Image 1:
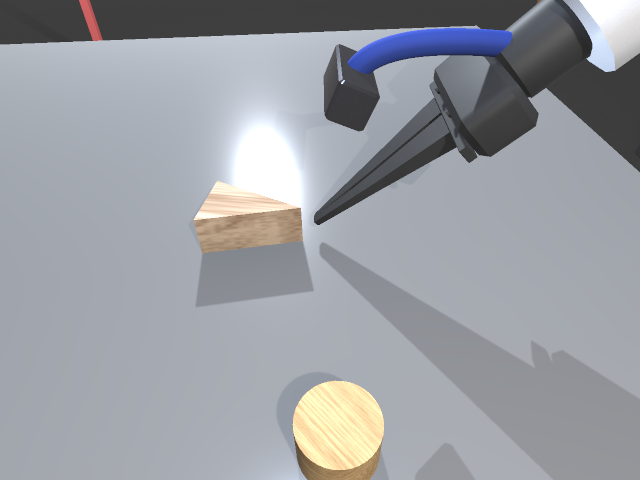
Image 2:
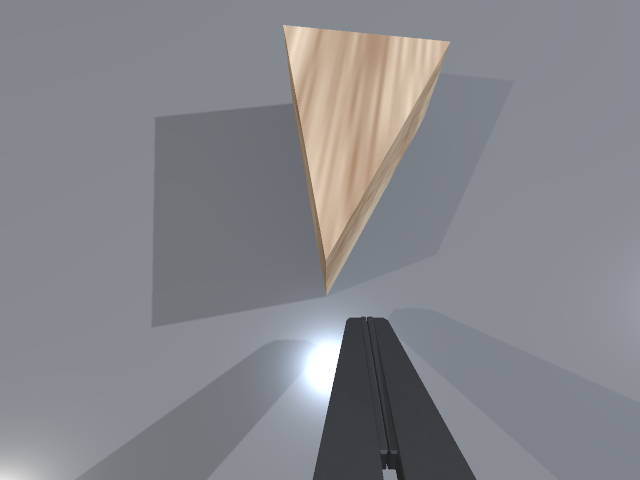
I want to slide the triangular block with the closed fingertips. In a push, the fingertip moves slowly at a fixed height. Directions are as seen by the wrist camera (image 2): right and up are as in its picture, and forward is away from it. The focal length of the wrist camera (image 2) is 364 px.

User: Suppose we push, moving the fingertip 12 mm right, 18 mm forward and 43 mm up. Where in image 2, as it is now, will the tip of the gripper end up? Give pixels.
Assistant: (396, 173)

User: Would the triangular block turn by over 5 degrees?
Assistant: No.
